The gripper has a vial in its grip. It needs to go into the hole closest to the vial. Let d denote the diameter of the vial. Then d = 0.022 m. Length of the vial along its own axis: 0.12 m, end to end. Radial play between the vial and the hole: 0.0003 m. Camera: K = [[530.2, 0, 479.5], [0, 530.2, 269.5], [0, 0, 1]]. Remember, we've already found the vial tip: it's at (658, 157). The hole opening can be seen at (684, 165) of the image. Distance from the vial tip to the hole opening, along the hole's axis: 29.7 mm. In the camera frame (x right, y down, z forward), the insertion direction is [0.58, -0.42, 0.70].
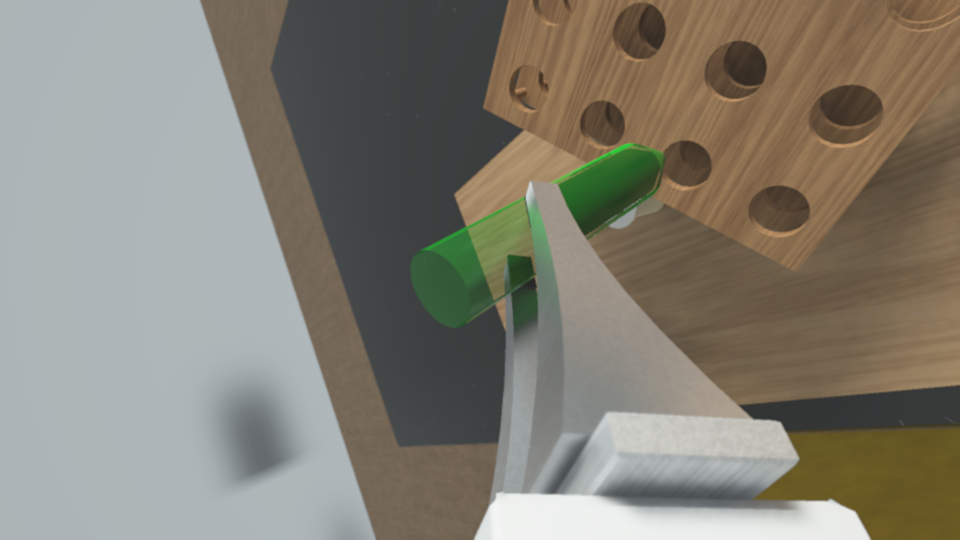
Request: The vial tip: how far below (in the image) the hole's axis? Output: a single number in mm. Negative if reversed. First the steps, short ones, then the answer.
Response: Tip at (658, 157), hole at (684, 165)
Gap along the axis ≈ 29.7 mm
Pushed straight in, it lands at (682, 139)
Its miss has a component of 25.7 px toward the top of the picture
Scale that way ≈ 2.27 px/mm
Offset = 25.7 / 2.27 = 11.3 mm
Answer: -11.3
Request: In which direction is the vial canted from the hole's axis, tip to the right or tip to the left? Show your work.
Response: Tip at (658, 157)
50 mm back along its center line: (589, 199)
If it were straight, that would be at (606, 198)
The difference has a component of 17.5 px to the left
At about 2.87 px/mm, that's 17.5 / 2.87 = 6.1 mm
Its back end leans asin(6.1 / 50) = 7° that way, so its tip points to the right
Answer: right
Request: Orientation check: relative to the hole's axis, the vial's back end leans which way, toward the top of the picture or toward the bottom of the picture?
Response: down
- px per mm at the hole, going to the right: 2.3
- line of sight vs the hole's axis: 23 degrees
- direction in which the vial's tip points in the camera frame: [0.67, -0.41, 0.62]
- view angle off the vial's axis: 30 degrees
